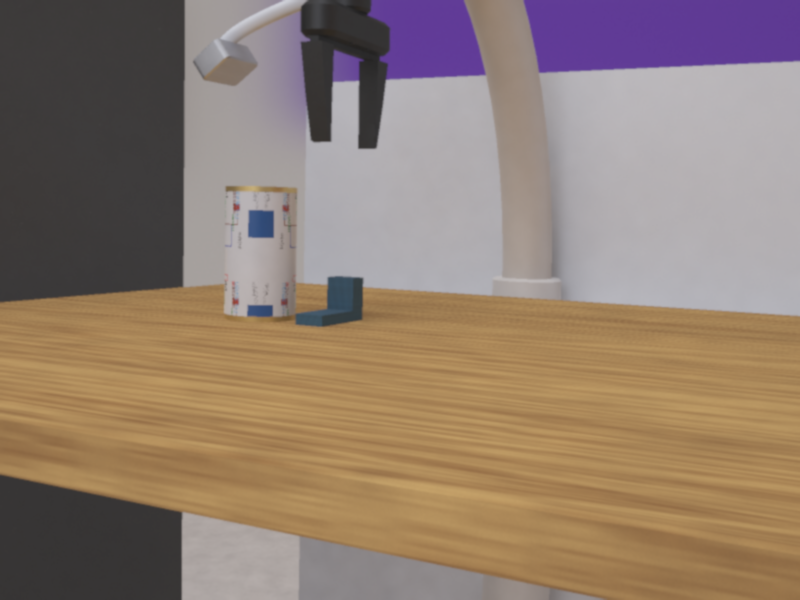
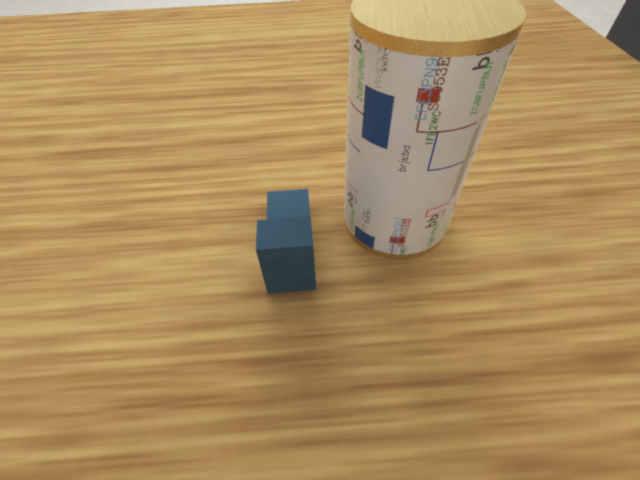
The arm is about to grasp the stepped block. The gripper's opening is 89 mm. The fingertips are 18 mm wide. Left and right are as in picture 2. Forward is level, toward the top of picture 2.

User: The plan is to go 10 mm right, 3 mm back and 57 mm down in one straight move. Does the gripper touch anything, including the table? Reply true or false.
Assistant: false
